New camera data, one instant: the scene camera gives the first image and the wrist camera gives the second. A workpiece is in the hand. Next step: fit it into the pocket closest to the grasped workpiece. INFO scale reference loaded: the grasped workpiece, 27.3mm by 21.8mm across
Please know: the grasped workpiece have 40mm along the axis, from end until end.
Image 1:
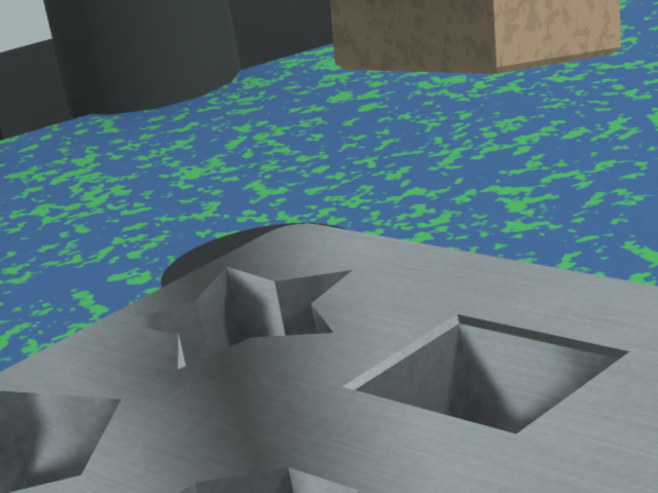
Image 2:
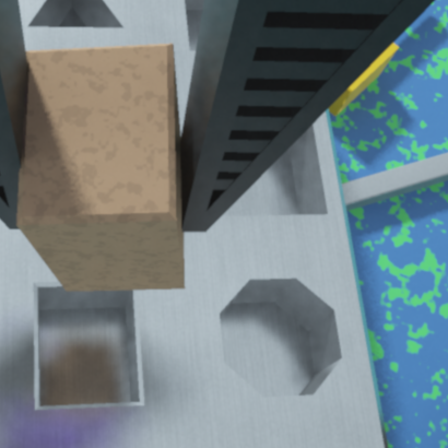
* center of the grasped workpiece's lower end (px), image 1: (476, 62)
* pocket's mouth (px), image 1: (484, 369)
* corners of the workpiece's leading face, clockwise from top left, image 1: (345, 69), (458, 52), (610, 55), (496, 74)
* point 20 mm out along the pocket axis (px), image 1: (464, 237)
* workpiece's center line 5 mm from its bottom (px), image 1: (473, 21)
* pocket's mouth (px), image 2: (87, 342)
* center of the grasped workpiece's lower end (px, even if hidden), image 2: (126, 221)
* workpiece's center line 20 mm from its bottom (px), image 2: (113, 181)
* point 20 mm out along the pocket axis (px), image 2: (91, 320)
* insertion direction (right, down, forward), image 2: [-0.10, 0.37, 0.92]
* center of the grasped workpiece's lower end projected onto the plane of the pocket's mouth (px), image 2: (109, 295)
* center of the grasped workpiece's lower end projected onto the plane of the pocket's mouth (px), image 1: (525, 404)

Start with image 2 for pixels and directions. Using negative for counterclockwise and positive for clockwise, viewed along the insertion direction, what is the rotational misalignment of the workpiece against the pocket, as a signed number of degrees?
+3°

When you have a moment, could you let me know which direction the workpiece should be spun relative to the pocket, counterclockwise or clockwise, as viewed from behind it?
Counterclockwise

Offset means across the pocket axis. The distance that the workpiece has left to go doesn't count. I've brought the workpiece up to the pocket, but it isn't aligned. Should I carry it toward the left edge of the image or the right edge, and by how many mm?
The left edge, 2.9 mm

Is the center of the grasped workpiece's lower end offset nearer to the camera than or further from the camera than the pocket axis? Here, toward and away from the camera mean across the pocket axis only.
further

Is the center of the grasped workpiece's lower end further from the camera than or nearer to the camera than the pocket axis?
further

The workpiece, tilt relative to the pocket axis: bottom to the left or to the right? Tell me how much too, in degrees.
right, 10°

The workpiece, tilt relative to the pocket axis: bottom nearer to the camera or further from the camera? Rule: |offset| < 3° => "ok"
further

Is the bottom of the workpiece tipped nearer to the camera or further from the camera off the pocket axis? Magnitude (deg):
further, 6°

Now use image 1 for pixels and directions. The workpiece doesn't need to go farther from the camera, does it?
Yes, it does.

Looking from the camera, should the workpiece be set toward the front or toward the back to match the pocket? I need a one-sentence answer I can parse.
It should be set toward the back.

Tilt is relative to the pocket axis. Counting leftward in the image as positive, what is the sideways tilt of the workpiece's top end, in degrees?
-5°

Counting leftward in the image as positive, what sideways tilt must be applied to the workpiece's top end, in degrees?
5°
